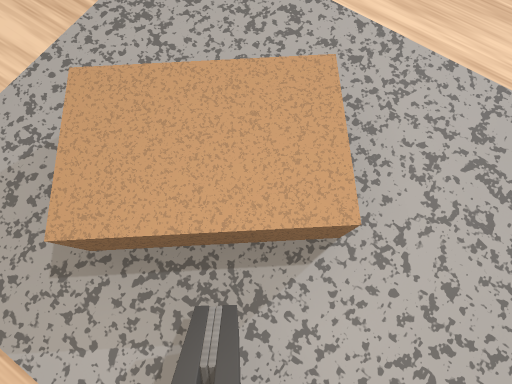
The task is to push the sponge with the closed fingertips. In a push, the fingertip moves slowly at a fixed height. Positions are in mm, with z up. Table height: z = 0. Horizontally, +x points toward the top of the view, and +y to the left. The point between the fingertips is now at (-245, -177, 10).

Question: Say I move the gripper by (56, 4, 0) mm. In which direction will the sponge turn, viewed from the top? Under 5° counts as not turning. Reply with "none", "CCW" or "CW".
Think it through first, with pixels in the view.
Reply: The push goes from (217, 321) to (212, 180).
In the view, it goes mostly up.
The center of mass is at (209, 155). Projected to the push's height, it's at (210, 160).
The push's line passes through the center of mass.
Pushing up, through the center of mass, slides it with almost no turn.
Answer: none

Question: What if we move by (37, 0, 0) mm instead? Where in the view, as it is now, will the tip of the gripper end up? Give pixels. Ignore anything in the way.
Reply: (220, 223)
